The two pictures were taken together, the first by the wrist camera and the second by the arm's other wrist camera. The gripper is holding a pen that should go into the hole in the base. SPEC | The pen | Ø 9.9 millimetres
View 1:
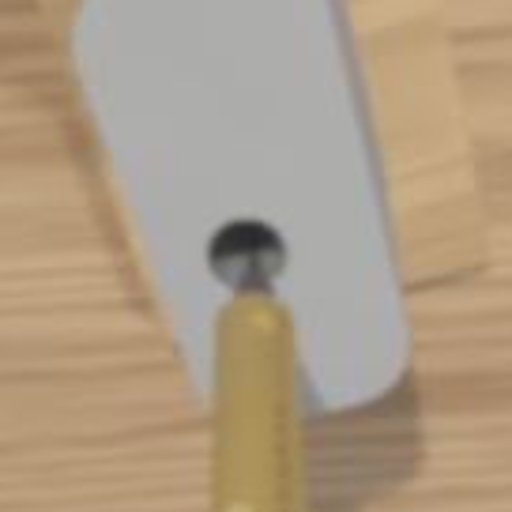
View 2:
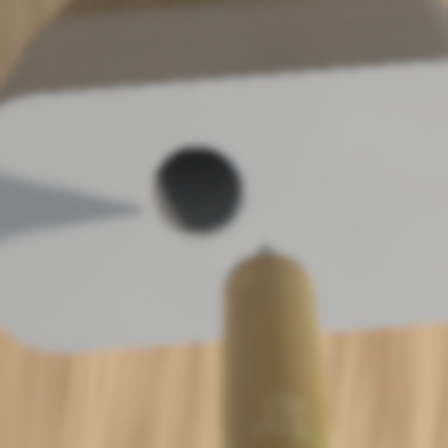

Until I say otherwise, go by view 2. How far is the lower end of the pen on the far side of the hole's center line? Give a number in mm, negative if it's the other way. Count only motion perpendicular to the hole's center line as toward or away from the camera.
2.7
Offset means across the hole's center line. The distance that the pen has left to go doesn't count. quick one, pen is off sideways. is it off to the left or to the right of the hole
to the right
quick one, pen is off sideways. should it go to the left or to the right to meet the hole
to the left
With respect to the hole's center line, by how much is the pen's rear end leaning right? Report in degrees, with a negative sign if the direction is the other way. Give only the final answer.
0
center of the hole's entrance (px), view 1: [245, 258]
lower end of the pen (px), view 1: [254, 254]
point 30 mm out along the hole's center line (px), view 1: [246, 377]
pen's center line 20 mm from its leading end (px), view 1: [255, 338]
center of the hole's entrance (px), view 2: [197, 191]
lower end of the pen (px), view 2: [265, 247]
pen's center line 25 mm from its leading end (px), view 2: [269, 319]
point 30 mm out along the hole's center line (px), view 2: [192, 264]
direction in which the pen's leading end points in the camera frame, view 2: [-0.02, -0.40, 0.92]
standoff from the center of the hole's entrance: 14.6 mm
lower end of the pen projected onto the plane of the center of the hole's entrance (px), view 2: [262, 213]
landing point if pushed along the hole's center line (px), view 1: [253, 201]
